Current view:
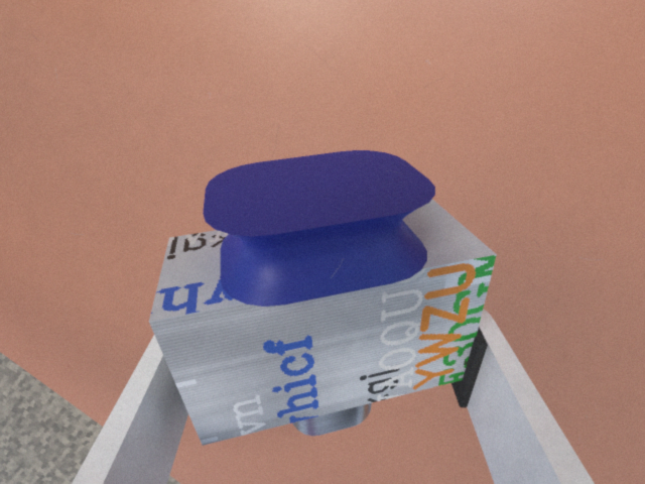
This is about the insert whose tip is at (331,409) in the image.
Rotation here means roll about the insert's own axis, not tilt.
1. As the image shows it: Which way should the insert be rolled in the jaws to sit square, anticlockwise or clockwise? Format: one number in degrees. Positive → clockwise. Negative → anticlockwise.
13
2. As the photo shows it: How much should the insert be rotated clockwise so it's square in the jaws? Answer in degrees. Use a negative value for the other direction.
13
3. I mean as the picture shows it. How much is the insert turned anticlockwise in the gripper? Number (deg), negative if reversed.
13
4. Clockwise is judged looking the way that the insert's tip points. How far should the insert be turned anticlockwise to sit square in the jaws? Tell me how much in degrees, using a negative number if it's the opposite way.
-13
